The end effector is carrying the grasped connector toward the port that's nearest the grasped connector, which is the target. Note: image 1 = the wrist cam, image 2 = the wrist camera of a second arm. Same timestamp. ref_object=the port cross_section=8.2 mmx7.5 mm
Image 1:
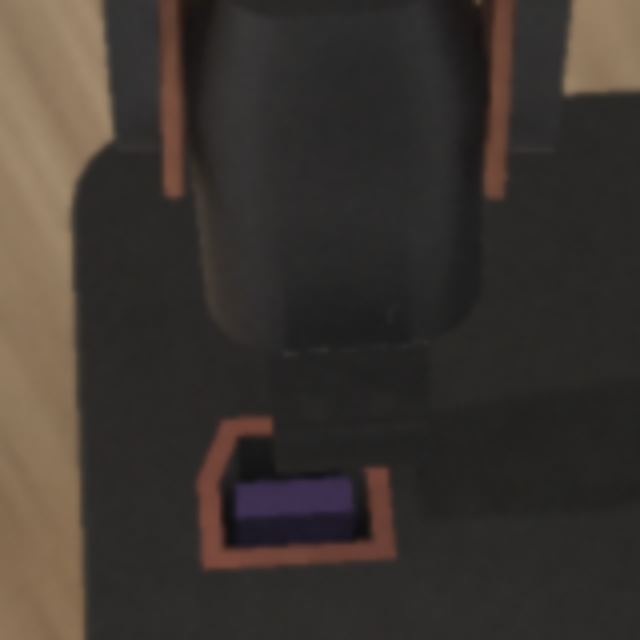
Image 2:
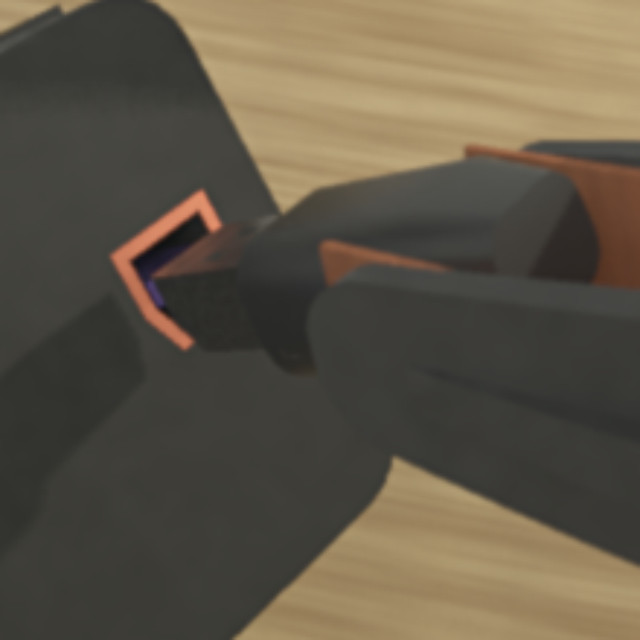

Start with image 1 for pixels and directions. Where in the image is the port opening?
[293, 489]
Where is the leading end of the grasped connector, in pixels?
[348, 415]
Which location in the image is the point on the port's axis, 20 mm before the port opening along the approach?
[291, 256]
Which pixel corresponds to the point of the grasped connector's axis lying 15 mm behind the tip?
[340, 228]
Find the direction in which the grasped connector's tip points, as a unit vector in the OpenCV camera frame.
[0.06, 0.48, 0.88]
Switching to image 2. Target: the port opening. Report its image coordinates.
[186, 274]
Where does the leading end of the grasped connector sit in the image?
[206, 292]
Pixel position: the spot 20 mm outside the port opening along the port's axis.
[348, 251]
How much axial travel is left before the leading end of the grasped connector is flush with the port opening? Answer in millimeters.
6 mm
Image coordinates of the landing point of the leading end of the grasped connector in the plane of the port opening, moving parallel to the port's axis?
[162, 297]
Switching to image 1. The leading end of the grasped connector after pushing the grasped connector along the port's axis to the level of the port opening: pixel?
[346, 480]
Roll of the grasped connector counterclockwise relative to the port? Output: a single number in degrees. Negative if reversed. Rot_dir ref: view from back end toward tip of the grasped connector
-1
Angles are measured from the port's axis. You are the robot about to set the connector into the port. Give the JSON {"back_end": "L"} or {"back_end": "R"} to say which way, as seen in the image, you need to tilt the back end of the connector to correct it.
{"back_end": "R"}
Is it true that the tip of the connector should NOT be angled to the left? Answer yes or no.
no
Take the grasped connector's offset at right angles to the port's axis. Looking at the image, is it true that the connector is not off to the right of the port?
No
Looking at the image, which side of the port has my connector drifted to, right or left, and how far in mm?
Right, 3 mm
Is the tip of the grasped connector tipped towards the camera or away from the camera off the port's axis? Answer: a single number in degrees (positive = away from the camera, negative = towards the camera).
-1
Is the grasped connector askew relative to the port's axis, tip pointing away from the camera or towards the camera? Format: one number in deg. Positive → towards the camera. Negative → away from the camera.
1
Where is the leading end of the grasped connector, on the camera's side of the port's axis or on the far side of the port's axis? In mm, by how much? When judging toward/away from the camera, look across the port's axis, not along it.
1 mm to the far side
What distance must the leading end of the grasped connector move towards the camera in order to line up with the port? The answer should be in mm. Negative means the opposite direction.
1
